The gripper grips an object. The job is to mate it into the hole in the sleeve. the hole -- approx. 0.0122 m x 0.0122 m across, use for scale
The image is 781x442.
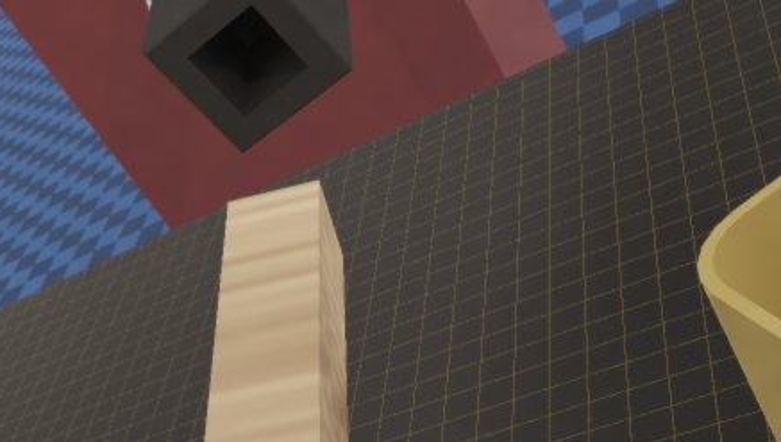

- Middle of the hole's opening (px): [248, 62]
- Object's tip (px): [286, 229]
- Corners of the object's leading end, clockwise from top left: [228, 201], [319, 179], [343, 256], [256, 277]
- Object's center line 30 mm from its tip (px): [281, 376]
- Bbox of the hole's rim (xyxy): [187, 4, 308, 116]
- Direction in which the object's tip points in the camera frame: [0.00, -0.66, 0.75]
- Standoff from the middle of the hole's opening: 29.6 mm
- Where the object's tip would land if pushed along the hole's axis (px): [286, 114]
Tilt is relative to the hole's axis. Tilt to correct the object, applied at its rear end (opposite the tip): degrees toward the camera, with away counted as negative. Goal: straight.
-2°
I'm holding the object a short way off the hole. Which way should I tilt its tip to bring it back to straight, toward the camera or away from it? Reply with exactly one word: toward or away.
toward
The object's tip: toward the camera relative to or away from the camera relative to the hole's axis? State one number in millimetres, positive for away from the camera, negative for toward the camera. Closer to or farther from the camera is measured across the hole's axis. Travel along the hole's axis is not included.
8.1
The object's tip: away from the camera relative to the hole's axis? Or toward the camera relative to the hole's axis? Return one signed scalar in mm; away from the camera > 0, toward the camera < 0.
8.1
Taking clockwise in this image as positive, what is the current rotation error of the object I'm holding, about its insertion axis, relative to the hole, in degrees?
+24°
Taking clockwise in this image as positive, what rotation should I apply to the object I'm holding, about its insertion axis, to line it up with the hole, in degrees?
-24°
